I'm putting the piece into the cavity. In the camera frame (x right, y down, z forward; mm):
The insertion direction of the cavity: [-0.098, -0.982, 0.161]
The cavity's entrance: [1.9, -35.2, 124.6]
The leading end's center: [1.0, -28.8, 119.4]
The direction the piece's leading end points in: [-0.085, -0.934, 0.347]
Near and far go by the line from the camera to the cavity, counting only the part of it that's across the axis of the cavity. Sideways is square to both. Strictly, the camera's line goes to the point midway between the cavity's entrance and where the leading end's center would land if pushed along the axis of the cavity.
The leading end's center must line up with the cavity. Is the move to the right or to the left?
Right
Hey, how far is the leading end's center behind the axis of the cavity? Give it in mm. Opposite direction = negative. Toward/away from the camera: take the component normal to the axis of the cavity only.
-4.2
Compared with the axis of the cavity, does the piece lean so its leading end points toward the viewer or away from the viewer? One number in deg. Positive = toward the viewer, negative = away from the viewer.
-11
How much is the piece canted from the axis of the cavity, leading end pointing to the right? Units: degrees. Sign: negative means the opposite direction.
0
